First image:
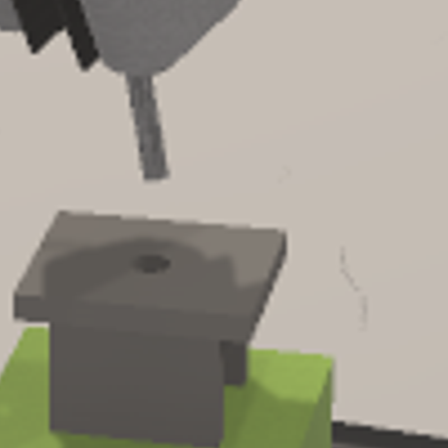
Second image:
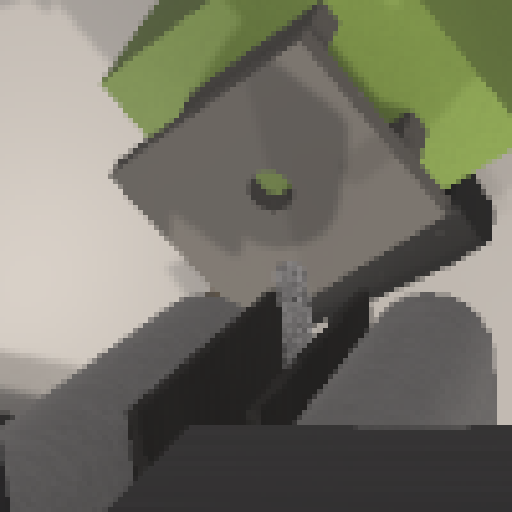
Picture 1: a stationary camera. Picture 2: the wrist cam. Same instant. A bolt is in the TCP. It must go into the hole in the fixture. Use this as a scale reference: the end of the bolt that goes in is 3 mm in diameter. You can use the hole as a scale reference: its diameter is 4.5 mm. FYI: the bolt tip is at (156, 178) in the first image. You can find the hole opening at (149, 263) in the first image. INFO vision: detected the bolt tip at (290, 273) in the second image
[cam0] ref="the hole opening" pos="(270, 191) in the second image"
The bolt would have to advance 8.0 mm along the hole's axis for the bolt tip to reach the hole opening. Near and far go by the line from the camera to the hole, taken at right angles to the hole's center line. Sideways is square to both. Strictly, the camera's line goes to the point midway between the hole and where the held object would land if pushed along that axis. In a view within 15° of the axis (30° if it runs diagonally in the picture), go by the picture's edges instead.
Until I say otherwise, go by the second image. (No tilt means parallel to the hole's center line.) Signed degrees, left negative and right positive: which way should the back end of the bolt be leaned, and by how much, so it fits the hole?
-14°
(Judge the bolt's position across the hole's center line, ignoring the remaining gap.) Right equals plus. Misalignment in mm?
5 mm
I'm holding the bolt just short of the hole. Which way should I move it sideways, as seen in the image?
Left.
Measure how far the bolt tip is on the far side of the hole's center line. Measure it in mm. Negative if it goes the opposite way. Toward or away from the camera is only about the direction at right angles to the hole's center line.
2
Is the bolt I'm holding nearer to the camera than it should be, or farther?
It's farther than it should be.
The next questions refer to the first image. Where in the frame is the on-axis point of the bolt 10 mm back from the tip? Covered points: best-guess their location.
(141, 90)
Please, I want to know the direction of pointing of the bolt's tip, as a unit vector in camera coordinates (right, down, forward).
[0.22, 0.95, 0.21]
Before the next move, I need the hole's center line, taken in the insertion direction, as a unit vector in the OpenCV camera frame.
[0.08, 0.90, 0.43]
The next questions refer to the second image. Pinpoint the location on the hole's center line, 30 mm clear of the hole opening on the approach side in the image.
(191, 388)
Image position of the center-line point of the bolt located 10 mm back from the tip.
(297, 338)
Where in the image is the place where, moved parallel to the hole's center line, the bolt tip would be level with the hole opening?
(307, 227)
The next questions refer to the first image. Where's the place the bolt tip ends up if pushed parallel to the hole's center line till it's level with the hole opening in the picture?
(155, 244)
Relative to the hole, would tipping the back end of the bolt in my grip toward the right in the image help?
Yes
